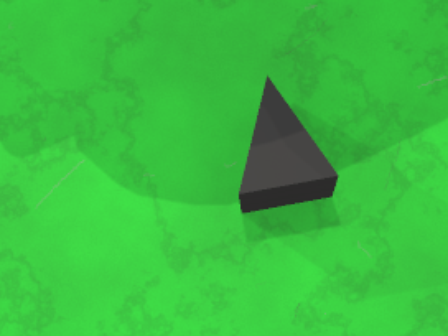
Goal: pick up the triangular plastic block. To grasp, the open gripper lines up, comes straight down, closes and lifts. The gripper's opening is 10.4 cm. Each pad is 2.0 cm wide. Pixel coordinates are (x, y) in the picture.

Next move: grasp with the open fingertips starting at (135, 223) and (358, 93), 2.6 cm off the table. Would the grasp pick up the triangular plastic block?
Yes
